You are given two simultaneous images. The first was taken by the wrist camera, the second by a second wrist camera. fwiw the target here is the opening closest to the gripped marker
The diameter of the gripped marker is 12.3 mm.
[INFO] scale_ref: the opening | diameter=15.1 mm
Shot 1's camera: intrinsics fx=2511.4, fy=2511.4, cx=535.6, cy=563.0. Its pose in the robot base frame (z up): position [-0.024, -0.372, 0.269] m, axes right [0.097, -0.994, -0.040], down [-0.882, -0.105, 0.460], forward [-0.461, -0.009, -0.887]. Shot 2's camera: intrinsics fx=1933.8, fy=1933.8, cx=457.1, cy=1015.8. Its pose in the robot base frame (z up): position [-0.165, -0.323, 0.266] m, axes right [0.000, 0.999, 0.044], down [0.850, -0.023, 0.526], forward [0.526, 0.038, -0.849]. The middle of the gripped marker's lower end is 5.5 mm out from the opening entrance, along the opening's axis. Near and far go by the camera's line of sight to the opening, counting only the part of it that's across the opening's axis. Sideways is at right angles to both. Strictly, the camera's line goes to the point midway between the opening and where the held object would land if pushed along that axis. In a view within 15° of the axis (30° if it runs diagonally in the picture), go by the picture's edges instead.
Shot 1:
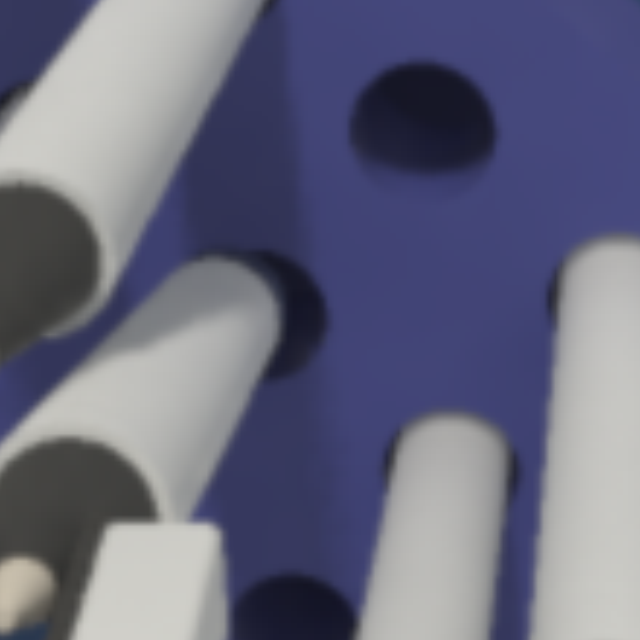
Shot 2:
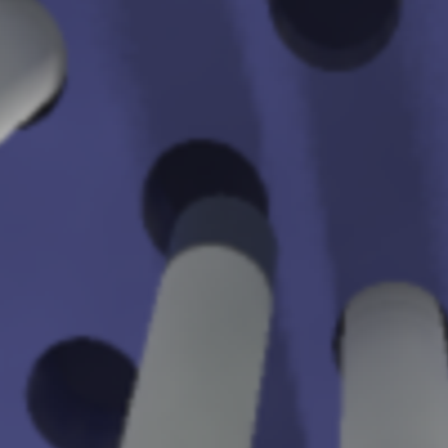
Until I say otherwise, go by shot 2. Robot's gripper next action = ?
Tilt the gripped marker's rear end 3° right and 15° up in the image, pivoting on its leading end. Move the gripped marker 2.6 mm left and 3.1 mm up in the image. Then push it straight in.
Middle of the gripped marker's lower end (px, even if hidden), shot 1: (226,306)
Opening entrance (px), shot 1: (257,316)
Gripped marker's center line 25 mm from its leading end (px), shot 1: (203,337)
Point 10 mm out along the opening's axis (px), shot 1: (243,352)
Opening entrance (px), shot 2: (205,208)
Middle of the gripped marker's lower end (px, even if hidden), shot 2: (226,244)
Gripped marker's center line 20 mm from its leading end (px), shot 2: (209,329)
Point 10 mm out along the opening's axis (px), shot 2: (199,223)
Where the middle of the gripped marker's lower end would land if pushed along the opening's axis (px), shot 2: (229,236)
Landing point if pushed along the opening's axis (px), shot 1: (234,286)

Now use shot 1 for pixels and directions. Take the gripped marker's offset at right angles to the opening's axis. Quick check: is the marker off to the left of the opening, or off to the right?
It's off to the left.

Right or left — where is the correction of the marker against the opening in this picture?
Right
